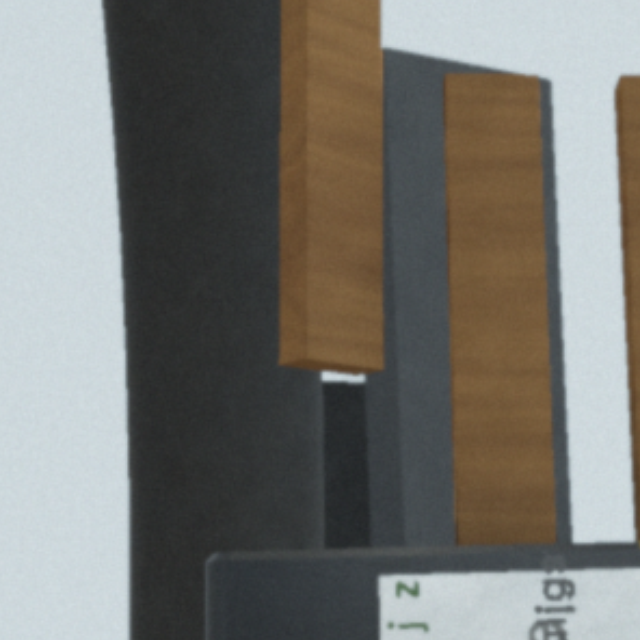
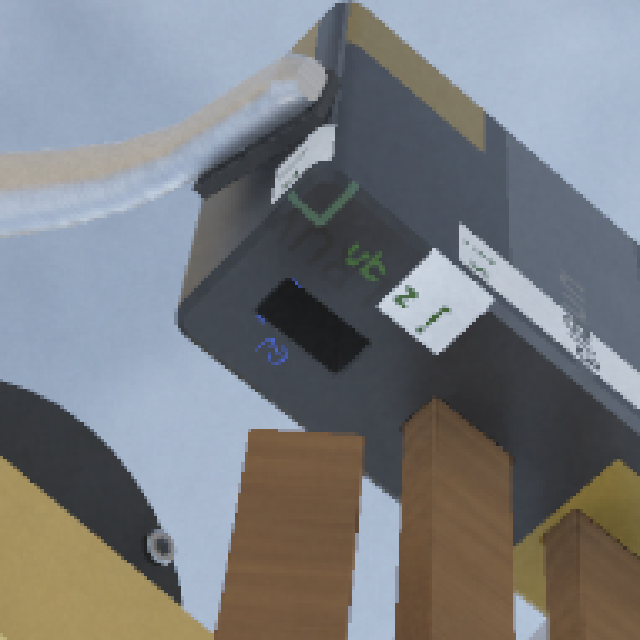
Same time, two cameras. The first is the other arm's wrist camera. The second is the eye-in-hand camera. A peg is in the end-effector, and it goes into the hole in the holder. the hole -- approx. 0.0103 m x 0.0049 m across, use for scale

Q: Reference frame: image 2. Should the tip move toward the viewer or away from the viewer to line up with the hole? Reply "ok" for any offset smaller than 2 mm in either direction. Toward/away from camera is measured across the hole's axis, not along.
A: ok
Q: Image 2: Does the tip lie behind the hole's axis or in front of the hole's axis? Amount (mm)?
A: behind, 1.5 mm
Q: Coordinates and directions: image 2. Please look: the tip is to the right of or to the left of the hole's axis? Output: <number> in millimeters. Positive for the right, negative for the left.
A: 0.8
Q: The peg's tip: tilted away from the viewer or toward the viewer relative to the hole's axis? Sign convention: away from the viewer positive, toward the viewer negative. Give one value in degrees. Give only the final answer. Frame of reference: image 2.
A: -2
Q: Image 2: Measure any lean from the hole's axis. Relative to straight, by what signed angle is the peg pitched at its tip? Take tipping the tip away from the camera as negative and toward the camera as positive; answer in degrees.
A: +2°
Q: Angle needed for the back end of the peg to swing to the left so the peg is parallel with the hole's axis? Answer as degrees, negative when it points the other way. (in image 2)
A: -1
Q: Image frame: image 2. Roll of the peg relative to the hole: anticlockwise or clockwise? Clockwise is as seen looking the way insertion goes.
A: anticlockwise
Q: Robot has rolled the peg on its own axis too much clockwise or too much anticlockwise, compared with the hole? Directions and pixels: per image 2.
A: anticlockwise
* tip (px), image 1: [332, 367]
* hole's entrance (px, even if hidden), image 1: [320, 557]
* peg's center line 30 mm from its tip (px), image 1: [332, 87]
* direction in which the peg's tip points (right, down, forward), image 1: [0.02, 0.99, -0.12]
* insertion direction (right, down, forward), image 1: [0.04, 0.99, -0.16]
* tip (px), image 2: [306, 453]
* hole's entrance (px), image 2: [312, 328]
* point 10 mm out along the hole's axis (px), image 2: [305, 382]
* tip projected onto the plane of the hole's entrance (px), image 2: [318, 343]
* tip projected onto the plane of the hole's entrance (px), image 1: [334, 556]
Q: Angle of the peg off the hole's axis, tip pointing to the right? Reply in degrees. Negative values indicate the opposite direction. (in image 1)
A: -1
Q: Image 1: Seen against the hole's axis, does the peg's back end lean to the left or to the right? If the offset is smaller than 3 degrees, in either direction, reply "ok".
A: ok
